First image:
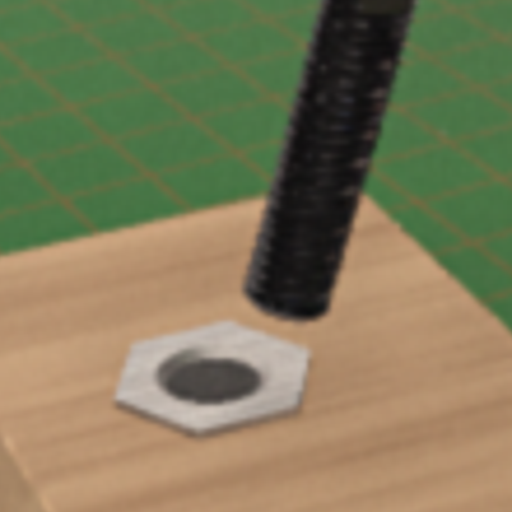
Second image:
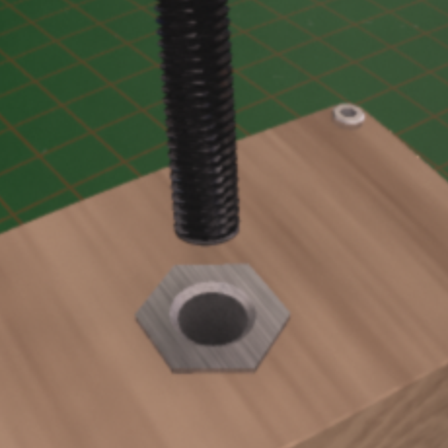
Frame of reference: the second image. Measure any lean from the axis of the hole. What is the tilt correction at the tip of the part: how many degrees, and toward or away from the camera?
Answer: 15° away from the camera

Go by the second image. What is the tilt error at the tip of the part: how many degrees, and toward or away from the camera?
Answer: 15° toward the camera

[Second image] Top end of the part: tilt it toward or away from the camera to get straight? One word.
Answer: toward

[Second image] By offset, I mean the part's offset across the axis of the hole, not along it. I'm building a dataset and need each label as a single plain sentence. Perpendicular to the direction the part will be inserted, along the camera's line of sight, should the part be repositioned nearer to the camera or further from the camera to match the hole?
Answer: It should be repositioned nearer to the camera.

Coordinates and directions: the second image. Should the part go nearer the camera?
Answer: Yes

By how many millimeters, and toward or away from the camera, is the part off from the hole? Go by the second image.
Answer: 8.1 mm away from the camera.

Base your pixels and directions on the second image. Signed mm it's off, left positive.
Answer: 0.8 mm

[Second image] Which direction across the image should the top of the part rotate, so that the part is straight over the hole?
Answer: Right

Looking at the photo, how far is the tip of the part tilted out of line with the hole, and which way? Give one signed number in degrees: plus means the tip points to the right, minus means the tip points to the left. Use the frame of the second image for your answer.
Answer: 2°
